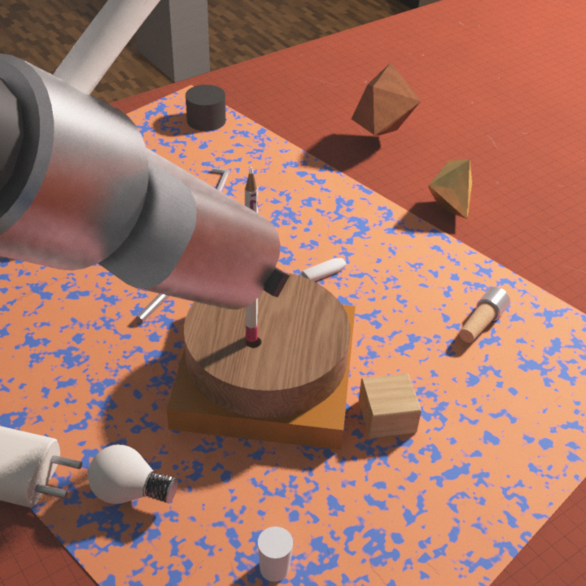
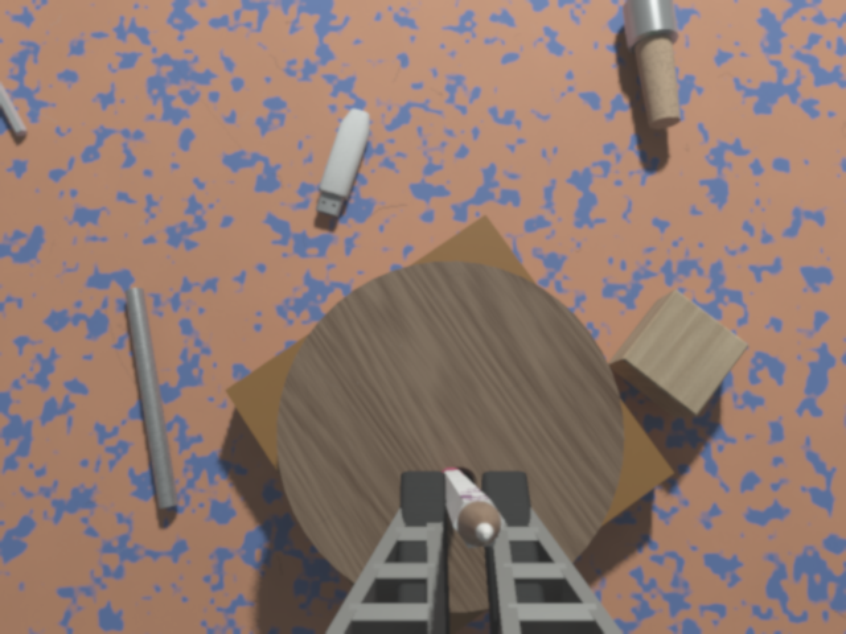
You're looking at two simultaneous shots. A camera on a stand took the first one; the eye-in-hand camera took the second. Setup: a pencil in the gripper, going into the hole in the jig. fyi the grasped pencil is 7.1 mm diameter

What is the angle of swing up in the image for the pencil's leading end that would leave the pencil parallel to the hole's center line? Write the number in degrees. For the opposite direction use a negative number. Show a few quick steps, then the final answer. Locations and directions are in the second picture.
Leading end at [450, 480]
50 mm back along its center line: [459, 493]
If it were straight, that would be at [459, 493]
The difference has a component of 0.0 px down in the image
At about 4.88 px/mm, that's 0.0 / 4.88 = 0.0 mm
Its rear end leans asin(0.0 / 50) = 0° that way
Answer: 0
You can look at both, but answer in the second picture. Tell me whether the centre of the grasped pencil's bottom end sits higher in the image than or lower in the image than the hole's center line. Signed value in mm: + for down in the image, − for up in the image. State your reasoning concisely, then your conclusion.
Leading end at [450, 480], hole at [460, 484]
Gap along the axis ≈ 0.2 mm
Pushed straight in, it lands at [450, 480]
Its miss has a component of 4.4 px up in the image
Scale that way ≈ 3.71 px/mm
Offset = 4.4 / 3.71 = 1.2 mm
Answer: -1.2
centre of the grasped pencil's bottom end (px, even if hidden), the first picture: [251, 338]
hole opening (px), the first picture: [253, 342]
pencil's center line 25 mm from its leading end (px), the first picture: [251, 307]
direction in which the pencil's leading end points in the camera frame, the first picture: [-0.03, 0.73, 0.69]
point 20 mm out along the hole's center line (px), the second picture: [464, 489]
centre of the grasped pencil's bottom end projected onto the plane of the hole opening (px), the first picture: [251, 338]
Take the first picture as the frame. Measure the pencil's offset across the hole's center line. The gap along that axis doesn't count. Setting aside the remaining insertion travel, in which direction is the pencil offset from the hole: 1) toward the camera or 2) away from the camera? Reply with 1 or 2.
2
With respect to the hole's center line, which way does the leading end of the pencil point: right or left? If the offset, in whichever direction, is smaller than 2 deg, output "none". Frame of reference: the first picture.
none
